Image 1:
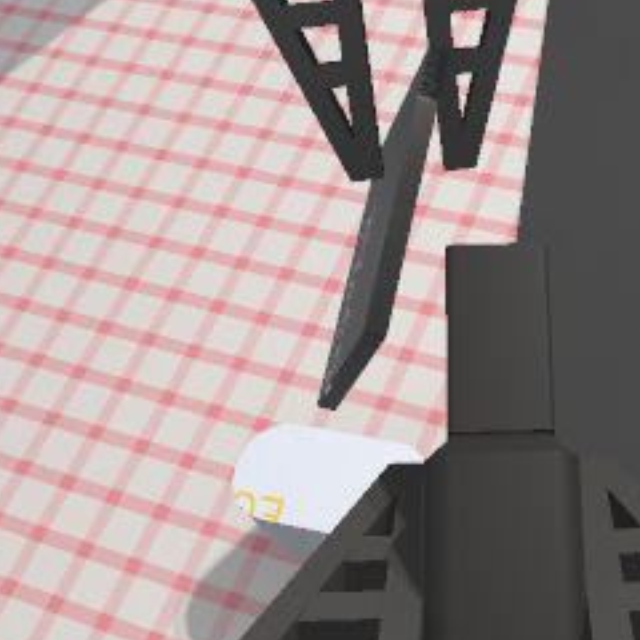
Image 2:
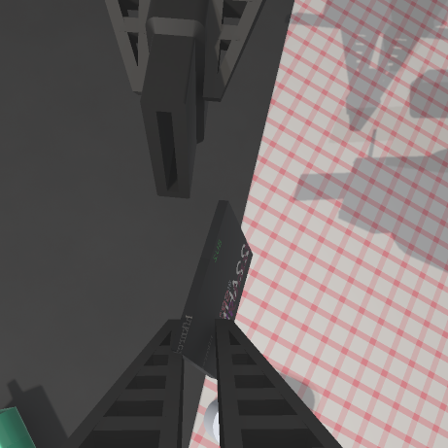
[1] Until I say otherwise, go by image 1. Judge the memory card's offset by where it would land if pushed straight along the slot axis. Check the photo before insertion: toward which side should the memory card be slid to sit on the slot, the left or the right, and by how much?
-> The right, 13 mm
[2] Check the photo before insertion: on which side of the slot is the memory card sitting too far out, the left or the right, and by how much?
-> The left, 13 mm
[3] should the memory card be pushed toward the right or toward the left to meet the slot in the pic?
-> toward the right
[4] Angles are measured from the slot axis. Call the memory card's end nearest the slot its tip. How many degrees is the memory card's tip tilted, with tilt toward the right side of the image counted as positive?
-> -11°
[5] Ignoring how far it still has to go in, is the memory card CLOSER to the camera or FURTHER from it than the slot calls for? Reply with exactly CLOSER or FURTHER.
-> FURTHER
